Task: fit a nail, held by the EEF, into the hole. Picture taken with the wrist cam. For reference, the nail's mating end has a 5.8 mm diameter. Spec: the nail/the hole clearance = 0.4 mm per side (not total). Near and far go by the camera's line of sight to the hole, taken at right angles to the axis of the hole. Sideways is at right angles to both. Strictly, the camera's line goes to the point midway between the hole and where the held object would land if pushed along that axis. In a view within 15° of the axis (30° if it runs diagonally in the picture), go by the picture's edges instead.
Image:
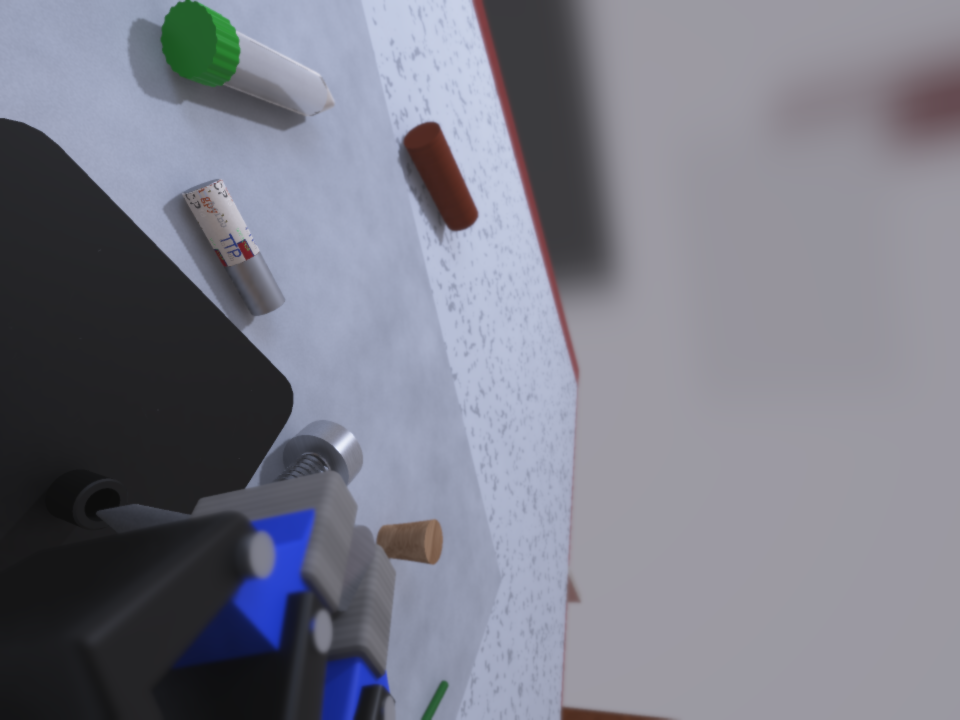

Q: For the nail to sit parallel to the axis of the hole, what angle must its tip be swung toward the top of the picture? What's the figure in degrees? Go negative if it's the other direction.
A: 6
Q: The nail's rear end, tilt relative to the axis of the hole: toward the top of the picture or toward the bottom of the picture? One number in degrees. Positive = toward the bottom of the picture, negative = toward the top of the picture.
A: -6
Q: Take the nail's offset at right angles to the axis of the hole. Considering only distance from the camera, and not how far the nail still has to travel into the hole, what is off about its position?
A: It is too close to the camera
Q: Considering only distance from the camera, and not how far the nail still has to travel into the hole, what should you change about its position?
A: Move it farther from the camera
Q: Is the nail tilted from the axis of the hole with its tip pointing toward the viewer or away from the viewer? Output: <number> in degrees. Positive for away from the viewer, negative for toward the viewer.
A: -5
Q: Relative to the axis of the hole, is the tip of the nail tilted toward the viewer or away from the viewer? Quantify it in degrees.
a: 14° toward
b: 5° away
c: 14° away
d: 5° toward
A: d
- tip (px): (98, 513)
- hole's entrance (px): (102, 504)
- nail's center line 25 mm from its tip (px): (196, 533)
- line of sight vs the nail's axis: 38°
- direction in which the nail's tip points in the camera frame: [-0.94, -0.05, 0.34]
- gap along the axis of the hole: 4 mm
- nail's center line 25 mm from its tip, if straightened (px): (179, 544)
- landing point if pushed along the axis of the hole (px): (87, 508)
